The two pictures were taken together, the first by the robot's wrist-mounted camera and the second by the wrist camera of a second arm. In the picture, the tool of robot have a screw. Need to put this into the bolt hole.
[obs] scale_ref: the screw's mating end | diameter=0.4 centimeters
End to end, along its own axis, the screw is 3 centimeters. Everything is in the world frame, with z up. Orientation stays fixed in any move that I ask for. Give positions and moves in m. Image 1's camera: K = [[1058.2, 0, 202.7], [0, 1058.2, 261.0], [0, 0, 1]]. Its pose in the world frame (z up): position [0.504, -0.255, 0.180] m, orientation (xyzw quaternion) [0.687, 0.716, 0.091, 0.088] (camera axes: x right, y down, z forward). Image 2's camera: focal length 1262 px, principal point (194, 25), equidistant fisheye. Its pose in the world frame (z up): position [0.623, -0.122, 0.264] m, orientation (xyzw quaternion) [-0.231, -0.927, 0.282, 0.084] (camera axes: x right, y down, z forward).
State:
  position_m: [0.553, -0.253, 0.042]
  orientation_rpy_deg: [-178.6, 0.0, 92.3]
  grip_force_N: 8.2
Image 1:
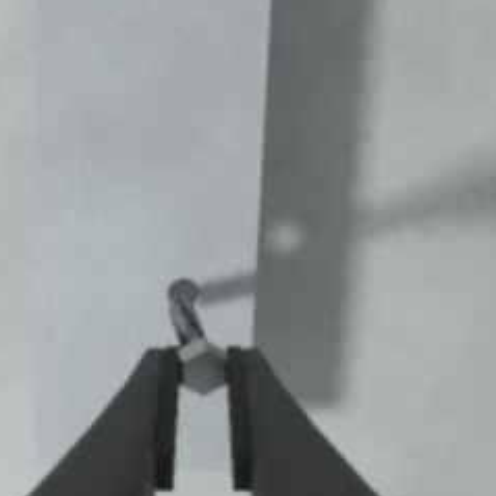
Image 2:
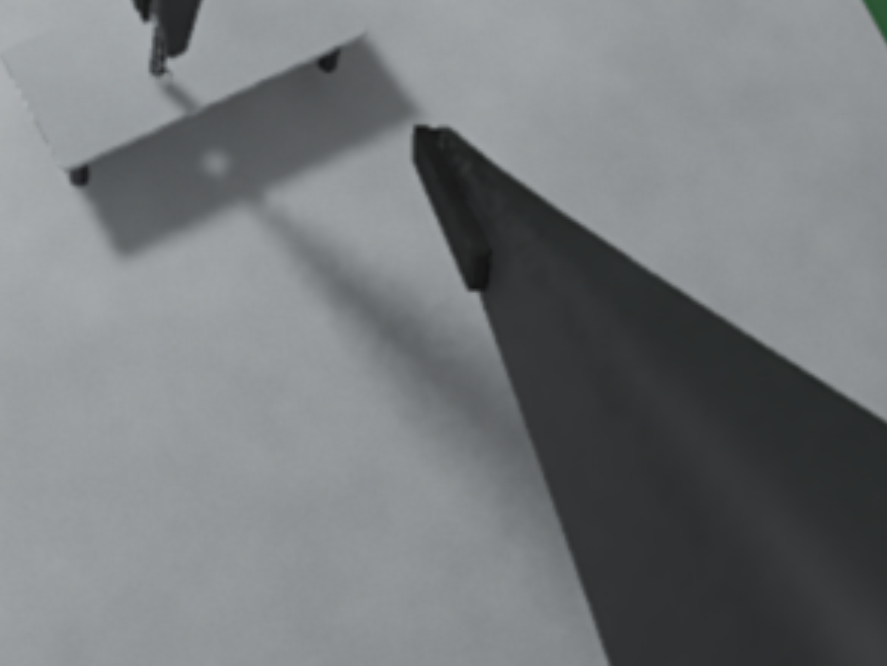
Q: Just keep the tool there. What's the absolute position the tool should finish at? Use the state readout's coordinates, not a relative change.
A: [0.553, -0.253, 0.042]
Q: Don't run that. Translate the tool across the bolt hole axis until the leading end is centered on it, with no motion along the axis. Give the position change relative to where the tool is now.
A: [-0.001, 0.000, 0.000]
